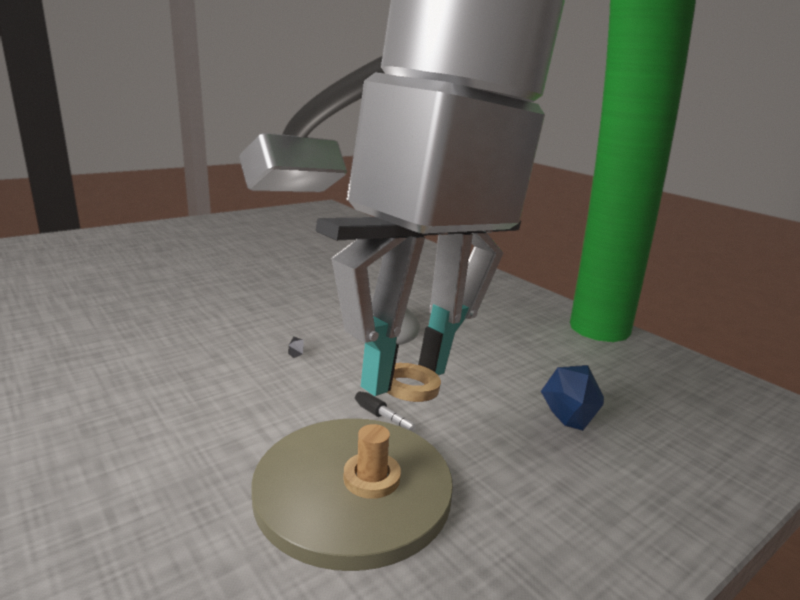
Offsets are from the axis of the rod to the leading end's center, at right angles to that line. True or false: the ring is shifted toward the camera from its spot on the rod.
False
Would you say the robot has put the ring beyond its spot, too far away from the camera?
Yes
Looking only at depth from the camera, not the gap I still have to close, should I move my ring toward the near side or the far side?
Toward the near side.
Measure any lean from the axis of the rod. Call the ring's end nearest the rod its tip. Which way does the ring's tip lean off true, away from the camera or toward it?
Toward
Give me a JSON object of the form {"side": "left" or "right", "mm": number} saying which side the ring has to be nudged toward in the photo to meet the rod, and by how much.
{"side": "left", "mm": 17}
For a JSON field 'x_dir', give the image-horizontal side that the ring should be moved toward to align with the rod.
left
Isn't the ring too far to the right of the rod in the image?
Yes
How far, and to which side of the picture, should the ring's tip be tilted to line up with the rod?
6° to the right
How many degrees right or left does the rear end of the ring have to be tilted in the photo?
6° left.
